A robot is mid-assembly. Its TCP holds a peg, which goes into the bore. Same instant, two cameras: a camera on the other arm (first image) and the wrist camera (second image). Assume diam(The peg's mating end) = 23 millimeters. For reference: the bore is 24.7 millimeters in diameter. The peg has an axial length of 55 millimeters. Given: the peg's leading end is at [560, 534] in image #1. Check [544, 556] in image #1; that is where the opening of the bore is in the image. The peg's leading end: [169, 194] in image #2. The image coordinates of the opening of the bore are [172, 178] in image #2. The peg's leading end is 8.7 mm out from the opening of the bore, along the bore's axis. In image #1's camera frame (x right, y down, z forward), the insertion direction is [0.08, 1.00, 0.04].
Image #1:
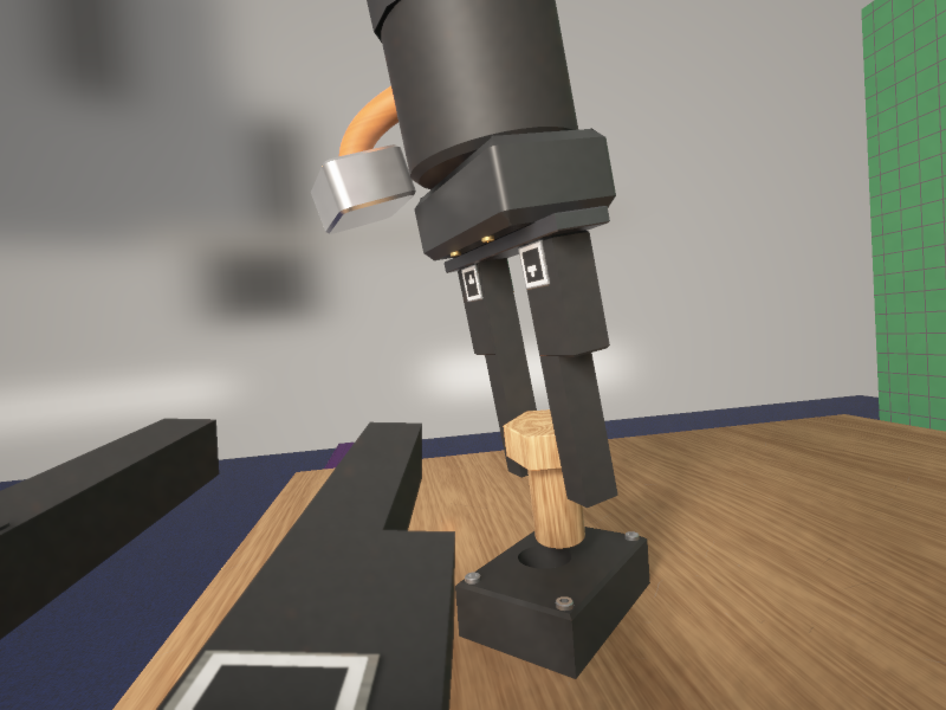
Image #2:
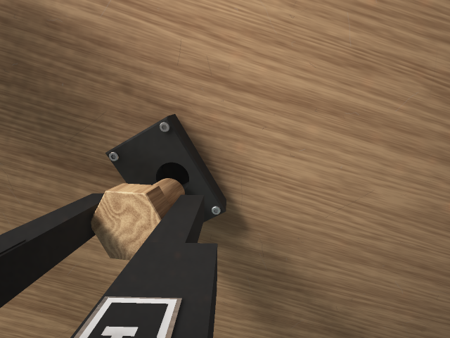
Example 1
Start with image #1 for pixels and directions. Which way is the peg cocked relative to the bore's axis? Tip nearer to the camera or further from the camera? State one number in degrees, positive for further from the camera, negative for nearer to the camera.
9

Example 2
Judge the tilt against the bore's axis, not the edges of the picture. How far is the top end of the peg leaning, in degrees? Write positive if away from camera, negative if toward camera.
-9°
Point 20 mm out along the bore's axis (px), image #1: [541, 513]

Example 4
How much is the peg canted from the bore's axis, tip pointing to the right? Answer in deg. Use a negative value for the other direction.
2

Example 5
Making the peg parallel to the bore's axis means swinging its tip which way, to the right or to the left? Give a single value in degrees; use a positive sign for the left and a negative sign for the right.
2
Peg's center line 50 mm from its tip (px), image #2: [132, 222]
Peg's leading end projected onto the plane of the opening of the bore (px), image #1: [561, 552]

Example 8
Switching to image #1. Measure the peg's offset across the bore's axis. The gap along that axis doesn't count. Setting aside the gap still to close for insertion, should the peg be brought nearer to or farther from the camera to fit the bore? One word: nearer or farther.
nearer

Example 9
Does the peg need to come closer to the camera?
Yes.
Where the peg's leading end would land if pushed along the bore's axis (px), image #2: [172, 189]
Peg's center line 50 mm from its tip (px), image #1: [549, 432]
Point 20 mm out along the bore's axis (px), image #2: [165, 188]

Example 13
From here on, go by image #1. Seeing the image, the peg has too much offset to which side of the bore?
The right

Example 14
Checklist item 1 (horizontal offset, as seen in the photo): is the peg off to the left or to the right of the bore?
Right

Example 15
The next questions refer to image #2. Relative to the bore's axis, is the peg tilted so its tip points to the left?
No

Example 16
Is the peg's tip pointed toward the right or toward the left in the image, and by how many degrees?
Toward the right, 7°
